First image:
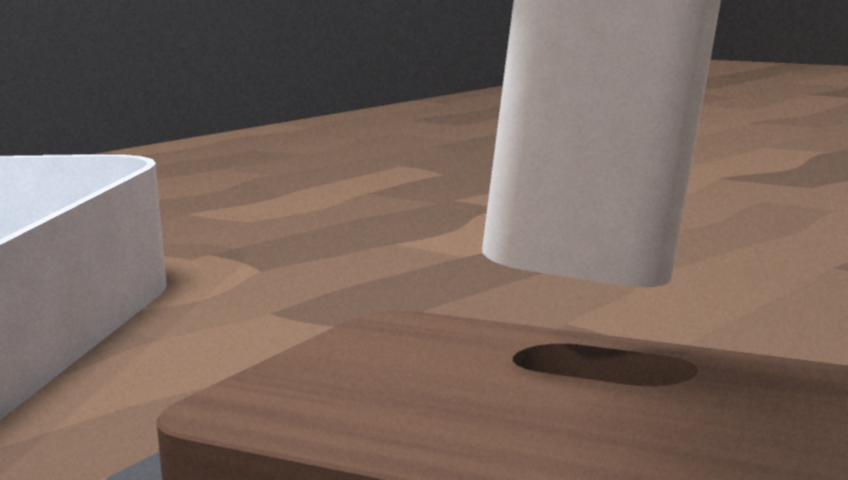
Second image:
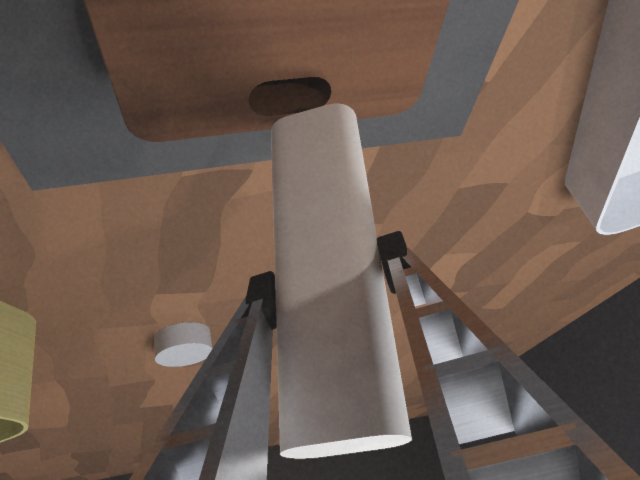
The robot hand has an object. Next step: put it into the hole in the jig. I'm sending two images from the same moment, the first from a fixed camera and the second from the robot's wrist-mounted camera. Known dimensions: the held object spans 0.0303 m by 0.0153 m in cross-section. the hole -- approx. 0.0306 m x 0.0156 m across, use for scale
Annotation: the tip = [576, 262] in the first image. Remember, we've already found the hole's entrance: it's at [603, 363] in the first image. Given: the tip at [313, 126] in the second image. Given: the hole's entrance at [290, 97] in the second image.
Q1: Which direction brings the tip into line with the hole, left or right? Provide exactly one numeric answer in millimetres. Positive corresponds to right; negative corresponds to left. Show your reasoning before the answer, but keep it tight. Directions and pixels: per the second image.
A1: Tip at [313, 126], hole at [290, 97]
Gap along the axis ≈ 16.1 mm
Pushed straight in, it lands at [302, 96]
Its miss has a component of 11.7 px right
Scale that way ≈ 2.76 px/mm
Offset = 11.7 / 2.76 = 4.2 mm
Answer: -4.2
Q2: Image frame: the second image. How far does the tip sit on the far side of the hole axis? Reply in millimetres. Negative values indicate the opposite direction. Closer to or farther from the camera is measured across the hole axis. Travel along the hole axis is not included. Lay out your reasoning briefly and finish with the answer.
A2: The second image: tip at [313, 126], hole at [290, 97]
The first image: tip at [576, 262], hole at [603, 363]
Let g be the gap along the axis, d the offset away from the second image's camera, and s the offset to the right in the second image
s ≈ 4.2 mm
In the second image it looks 11.8 mm out along the axis: 0.66 g + 0.75 d - 0.01 s = 11.8
In the first image it looks 16.0 mm out along the axis: 0.95 g + 0.32 d + 0.04 s = 16.0
Solving: g = 16.1 mm, d = 1.6 mm
Answer: 1.6
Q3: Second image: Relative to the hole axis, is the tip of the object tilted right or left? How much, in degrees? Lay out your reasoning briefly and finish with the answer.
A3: Tip at [313, 126]
50 mm back along its center line: [325, 248]
If it were straight, that would be at [354, 244]
The difference has a component of 28.4 px left
At about 3.45 px/mm, that's 28.4 / 3.45 = 8.2 mm
Its tail end leans asin(8.2 / 50) = 9° that way, so its tip points right
Answer: right, 9 deg
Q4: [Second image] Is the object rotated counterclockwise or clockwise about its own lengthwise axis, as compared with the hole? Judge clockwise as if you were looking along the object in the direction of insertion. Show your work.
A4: Across its tip, its midline runs from [272, 138] to [355, 115]
Matched to the hole, that would run from [269, 126] to [355, 127]
So it's rolled about 21° counterclockwise
Answer: counterclockwise
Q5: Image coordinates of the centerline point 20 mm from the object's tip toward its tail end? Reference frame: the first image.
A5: [594, 141]
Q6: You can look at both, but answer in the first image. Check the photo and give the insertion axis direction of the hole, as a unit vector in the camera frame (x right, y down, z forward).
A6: [0.04, 0.97, 0.23]
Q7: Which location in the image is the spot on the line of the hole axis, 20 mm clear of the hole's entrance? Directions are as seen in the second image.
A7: [303, 135]
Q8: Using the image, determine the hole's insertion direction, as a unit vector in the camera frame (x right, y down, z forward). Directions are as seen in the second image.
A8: [-0.25, -0.81, 0.53]
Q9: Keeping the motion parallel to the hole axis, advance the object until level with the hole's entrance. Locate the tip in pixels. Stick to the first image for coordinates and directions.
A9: [578, 359]
